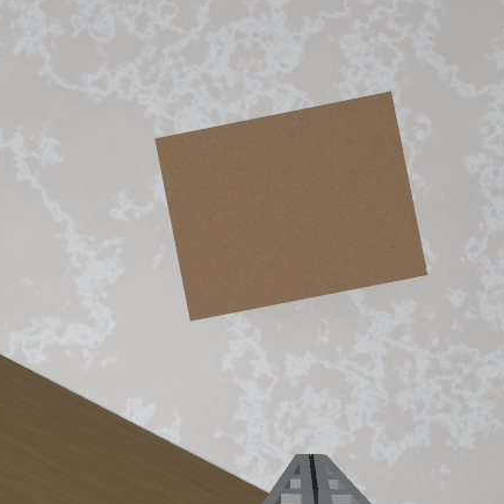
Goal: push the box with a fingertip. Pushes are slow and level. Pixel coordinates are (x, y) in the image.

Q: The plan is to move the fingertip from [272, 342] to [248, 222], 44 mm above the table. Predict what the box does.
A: It slides, and turns clockwise by about 25° (seen from above).
